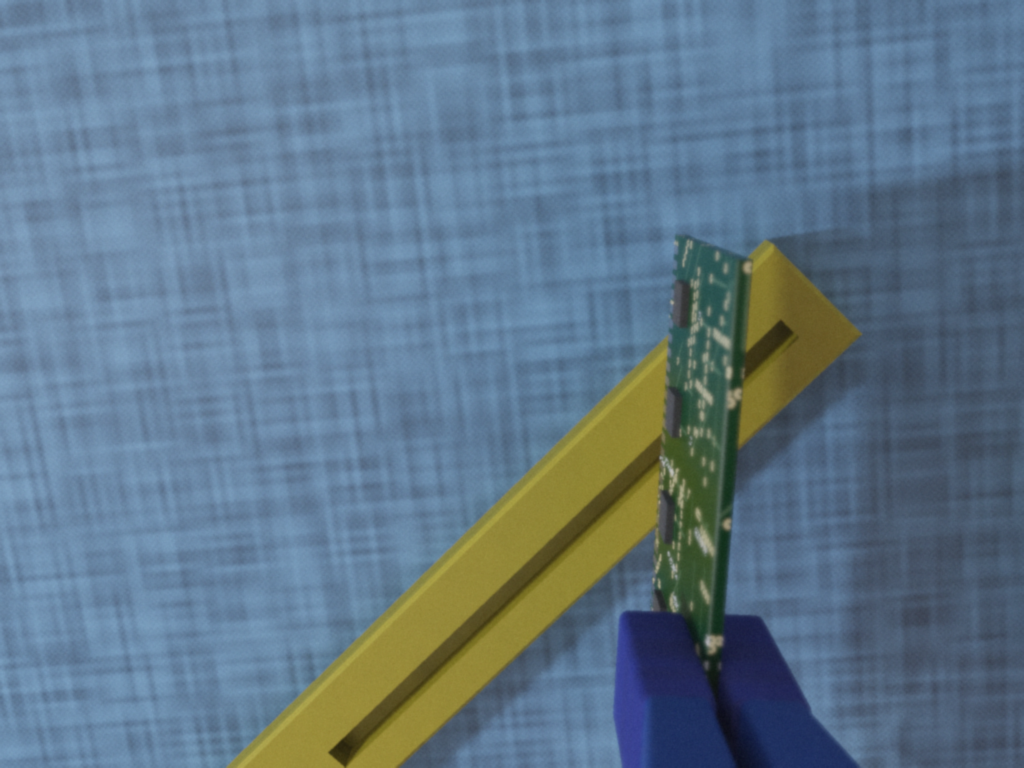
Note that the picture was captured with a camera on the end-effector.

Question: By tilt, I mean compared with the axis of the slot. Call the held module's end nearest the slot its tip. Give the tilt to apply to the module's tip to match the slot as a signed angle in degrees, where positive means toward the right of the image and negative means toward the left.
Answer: +2°
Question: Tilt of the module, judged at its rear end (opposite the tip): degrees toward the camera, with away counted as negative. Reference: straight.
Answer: 2°
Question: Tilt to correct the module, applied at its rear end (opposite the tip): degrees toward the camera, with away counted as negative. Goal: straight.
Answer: -2°
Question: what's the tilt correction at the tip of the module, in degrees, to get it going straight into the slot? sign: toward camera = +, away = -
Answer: +2°
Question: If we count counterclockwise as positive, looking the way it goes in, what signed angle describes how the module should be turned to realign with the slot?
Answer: -42°
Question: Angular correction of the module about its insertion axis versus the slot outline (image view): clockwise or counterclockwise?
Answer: clockwise
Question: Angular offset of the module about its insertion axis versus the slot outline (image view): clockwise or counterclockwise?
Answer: counterclockwise
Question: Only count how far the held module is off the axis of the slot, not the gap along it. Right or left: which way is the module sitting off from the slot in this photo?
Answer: right
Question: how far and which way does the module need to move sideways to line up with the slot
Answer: 16 mm left
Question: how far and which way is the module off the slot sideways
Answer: 16 mm right
